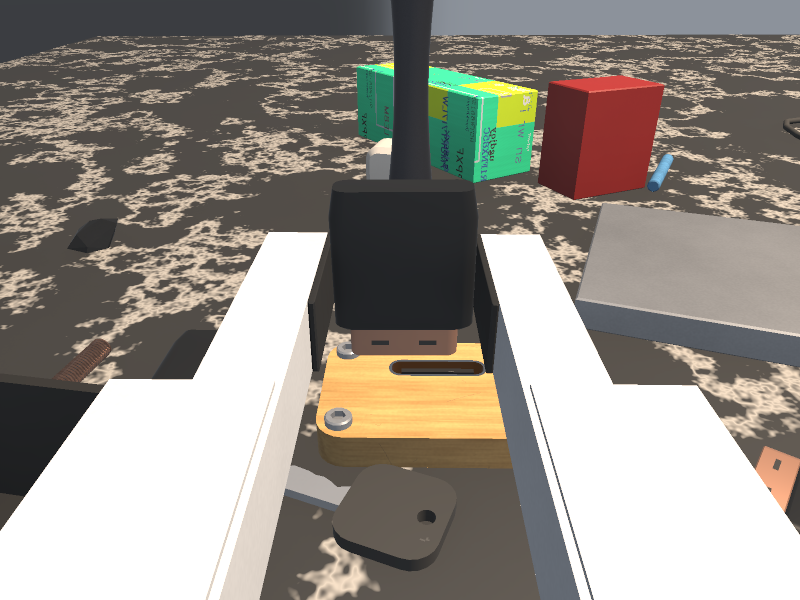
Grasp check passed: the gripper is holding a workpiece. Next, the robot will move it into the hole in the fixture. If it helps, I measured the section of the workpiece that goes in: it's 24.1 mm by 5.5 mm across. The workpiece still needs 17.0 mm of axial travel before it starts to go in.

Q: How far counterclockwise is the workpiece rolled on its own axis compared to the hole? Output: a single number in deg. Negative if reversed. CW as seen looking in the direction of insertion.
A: 0
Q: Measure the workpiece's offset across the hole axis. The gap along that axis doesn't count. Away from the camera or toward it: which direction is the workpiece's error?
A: Toward the camera.
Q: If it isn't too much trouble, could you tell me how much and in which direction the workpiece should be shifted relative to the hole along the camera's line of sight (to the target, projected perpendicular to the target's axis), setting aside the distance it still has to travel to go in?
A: 17.5 mm away from the camera
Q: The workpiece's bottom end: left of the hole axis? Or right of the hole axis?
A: Left
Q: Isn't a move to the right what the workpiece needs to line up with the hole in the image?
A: Yes
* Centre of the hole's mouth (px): (437, 367)
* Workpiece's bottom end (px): (404, 349)
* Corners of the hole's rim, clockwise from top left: (392, 361), (482, 361), (484, 374), (391, 373)
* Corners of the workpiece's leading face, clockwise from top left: (352, 342), (455, 342), (457, 356), (351, 356)
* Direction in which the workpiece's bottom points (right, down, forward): [0.01, 0.87, 0.49]
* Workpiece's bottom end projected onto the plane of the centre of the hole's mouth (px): (403, 408)
